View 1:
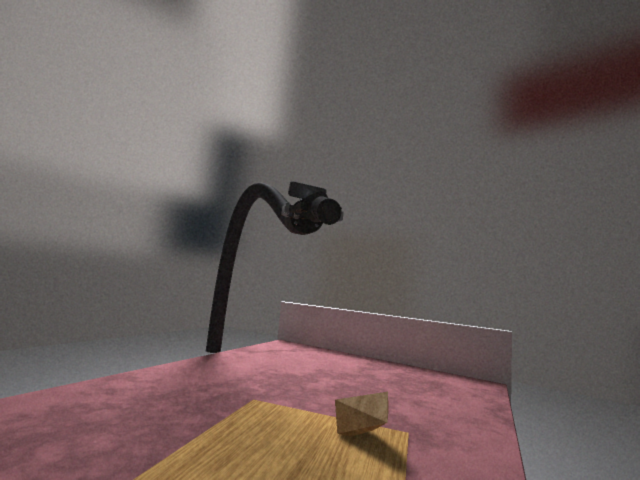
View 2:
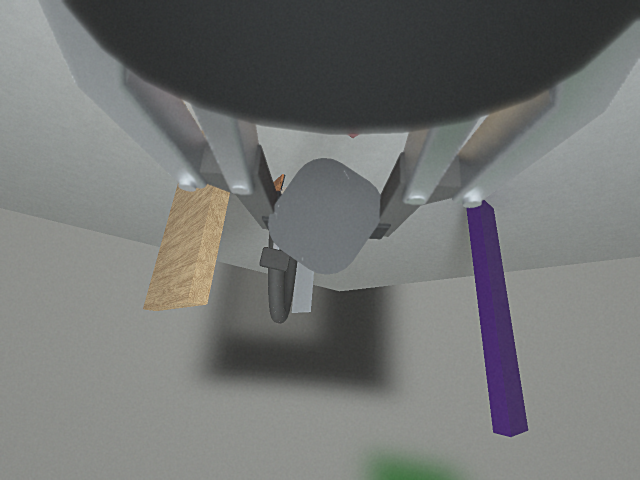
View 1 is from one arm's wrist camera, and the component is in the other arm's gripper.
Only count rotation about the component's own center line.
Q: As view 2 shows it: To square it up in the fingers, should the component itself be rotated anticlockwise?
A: yes
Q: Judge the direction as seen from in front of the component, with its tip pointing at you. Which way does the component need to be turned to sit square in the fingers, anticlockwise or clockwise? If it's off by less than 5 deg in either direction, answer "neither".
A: clockwise
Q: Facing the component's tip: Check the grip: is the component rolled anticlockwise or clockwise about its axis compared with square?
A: anticlockwise
